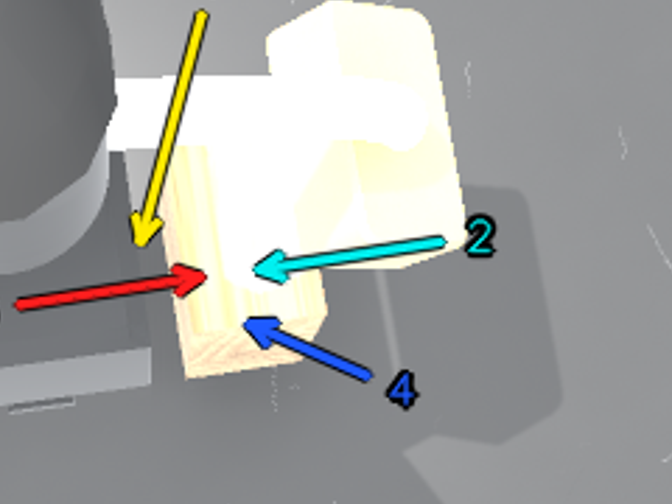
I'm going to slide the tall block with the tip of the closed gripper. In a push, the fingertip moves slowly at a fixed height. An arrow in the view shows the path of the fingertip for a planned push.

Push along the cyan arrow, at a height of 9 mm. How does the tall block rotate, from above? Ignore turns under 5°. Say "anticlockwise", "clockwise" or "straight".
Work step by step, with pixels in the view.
The push goes from (440, 241) to (259, 269).
In the view, it goes mostly left.
The center of mass is at (235, 252). Projected to the push's height, it's at (230, 274).
The push's line passes through the center of mass.
Pushing left, through the center of mass, slides it with almost no turn.
Answer: straight
